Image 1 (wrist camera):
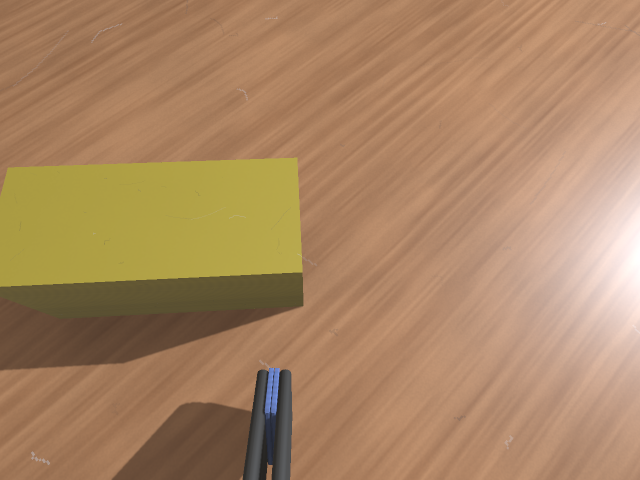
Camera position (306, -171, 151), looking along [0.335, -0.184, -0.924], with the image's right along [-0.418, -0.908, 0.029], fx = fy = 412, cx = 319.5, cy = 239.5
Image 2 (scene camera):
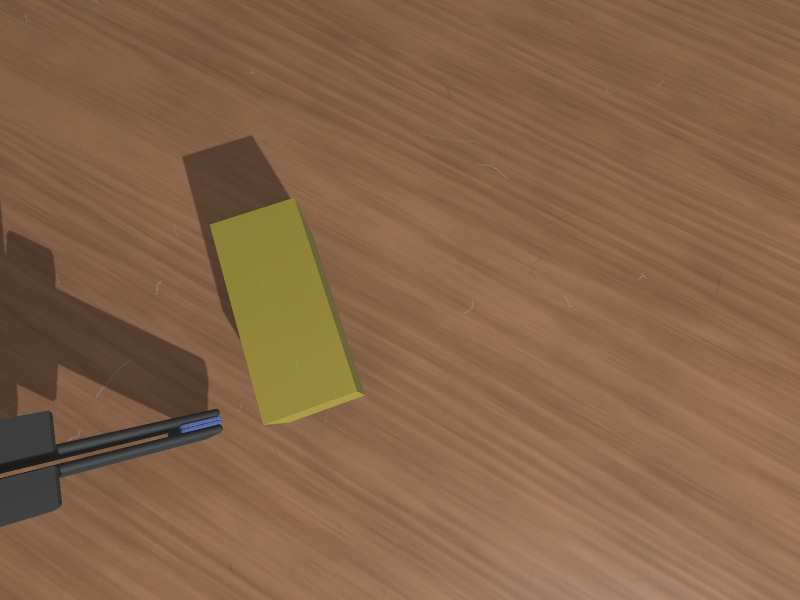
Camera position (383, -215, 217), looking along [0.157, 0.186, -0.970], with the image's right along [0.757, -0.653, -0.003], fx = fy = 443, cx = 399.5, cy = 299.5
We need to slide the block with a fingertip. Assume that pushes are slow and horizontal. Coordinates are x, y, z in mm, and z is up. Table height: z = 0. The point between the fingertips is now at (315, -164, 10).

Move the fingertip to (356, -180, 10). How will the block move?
It slides, and turns counterclockwise by about 20° (seen from above).
